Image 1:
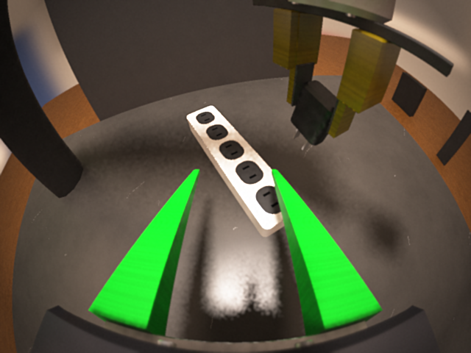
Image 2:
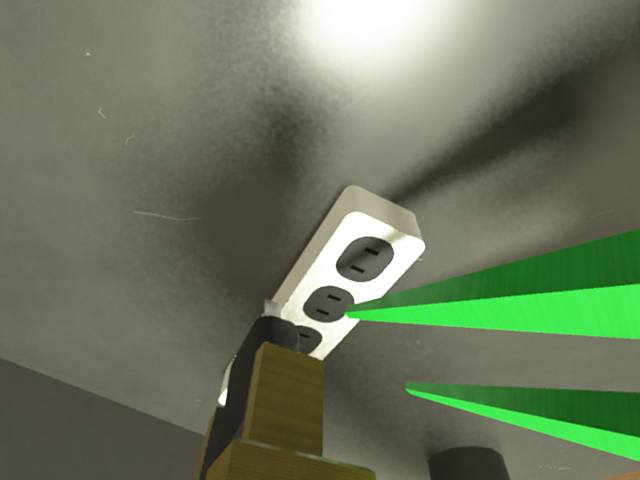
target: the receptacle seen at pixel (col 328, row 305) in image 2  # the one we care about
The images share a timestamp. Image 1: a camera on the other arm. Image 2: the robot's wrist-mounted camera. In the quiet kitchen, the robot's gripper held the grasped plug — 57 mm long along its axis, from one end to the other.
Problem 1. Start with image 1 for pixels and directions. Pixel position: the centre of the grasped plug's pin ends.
(299, 142)
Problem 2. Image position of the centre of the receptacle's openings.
(249, 171)
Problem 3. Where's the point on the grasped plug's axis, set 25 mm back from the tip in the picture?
(309, 124)
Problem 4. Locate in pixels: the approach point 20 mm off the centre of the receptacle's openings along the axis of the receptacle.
(249, 158)
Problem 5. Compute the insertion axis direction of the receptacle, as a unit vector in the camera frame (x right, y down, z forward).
[0.07, 0.58, 0.81]
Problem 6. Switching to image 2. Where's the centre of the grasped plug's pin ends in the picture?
(266, 314)
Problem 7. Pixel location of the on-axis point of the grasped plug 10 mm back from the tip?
(265, 332)
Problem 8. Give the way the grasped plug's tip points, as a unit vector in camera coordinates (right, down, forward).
[-0.09, -0.47, 0.88]
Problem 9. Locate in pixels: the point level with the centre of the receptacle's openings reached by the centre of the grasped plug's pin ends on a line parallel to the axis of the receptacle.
(276, 252)
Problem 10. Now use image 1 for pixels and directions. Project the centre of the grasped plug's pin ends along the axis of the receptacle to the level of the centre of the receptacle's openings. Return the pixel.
(292, 169)
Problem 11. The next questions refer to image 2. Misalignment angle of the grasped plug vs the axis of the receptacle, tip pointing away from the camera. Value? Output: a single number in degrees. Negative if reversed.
10.8
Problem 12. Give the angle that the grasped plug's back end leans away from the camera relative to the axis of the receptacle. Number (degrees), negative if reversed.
-10.8
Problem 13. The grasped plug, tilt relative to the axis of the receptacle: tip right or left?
Left
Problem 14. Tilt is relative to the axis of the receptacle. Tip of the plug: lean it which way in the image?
Right
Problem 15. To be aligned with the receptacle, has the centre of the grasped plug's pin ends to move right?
Yes
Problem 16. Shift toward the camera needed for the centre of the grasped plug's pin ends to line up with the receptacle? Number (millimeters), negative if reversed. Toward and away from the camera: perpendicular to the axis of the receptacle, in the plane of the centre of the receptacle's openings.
-34.3
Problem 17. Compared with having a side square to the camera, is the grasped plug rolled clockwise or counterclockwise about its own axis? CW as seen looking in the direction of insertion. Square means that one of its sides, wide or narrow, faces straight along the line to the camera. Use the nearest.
Clockwise
